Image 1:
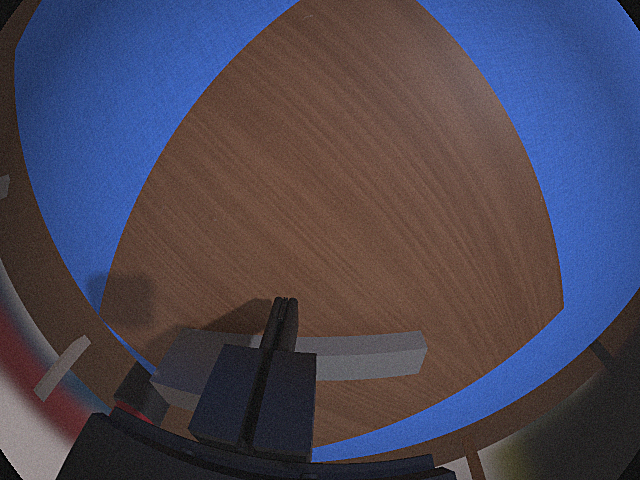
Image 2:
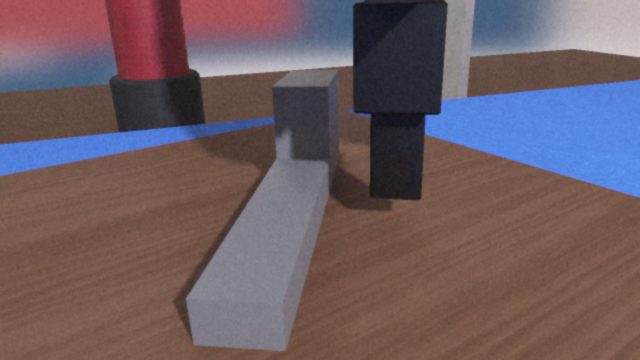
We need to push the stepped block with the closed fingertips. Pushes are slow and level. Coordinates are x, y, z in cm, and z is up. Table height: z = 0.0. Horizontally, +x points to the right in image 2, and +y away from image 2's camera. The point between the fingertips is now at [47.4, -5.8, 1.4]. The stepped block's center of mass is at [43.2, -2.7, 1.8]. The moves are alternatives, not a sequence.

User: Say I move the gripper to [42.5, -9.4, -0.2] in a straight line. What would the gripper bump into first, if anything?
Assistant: The stepped block

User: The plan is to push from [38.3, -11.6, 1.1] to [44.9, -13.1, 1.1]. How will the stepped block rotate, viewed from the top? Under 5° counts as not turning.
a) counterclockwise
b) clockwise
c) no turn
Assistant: a

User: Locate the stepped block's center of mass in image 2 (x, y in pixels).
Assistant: [299, 160]

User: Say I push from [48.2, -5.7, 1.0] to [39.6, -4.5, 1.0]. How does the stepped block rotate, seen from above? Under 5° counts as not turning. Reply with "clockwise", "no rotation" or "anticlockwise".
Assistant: clockwise

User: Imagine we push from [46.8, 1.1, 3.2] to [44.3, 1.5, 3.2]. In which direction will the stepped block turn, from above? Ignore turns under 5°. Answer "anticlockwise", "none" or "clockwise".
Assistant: anticlockwise

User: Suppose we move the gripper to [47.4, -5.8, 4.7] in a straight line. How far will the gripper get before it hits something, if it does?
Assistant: All the way

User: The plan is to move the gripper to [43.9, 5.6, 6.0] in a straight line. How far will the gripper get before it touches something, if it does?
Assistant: About 5.4 cm

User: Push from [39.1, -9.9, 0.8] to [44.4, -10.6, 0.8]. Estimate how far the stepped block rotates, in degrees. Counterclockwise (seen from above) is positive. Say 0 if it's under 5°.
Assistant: 24

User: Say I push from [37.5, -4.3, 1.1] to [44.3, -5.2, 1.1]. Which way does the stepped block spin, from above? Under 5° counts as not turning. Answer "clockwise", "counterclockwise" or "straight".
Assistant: counterclockwise

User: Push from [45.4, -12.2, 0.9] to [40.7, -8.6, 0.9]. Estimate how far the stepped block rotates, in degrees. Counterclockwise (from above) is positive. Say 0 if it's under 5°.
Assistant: -25

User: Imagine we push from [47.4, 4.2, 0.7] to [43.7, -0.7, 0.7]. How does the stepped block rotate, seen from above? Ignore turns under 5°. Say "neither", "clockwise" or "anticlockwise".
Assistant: anticlockwise
